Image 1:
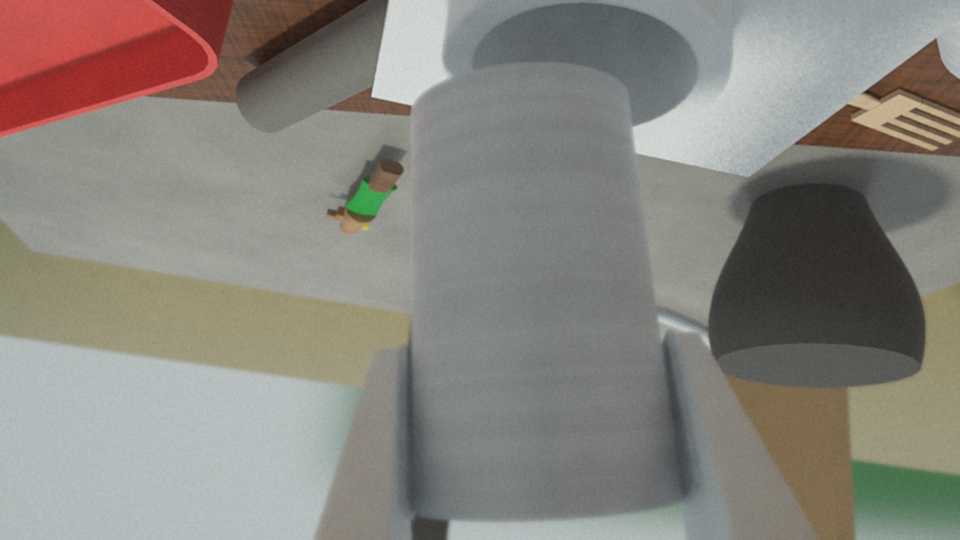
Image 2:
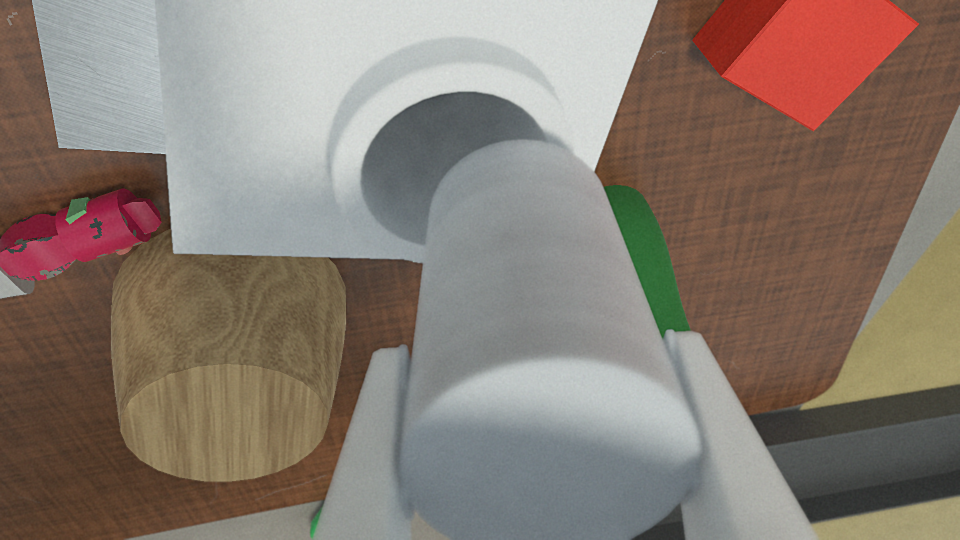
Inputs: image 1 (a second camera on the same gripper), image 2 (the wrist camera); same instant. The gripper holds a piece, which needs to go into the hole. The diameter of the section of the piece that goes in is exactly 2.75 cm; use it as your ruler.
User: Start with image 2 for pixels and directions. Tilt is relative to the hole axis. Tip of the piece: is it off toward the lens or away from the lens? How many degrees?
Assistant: Away from the lens, 10°
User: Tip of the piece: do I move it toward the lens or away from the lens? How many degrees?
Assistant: Toward the lens, 10°
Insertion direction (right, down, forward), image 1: [0.10, -0.94, 0.33]
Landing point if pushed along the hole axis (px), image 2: (507, 187)
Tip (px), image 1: (519, 110)
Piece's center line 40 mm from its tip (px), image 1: (542, 451)
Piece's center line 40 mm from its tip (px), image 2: (544, 428)
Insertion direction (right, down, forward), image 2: [-0.19, -0.69, 0.70]
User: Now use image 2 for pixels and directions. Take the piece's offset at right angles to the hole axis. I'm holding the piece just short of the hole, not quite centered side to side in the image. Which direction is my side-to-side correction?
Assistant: Leftward.
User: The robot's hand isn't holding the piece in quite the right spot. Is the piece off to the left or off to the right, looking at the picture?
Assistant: It's off to the right.
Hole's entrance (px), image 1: (582, 75)
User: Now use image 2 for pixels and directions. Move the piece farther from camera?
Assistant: No
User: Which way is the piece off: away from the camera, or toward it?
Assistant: away
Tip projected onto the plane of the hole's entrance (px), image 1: (524, 54)
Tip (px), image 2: (518, 221)
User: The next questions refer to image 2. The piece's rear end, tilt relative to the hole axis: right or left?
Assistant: Left
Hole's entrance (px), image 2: (456, 175)
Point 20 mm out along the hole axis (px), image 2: (482, 268)
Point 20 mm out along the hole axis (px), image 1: (572, 219)
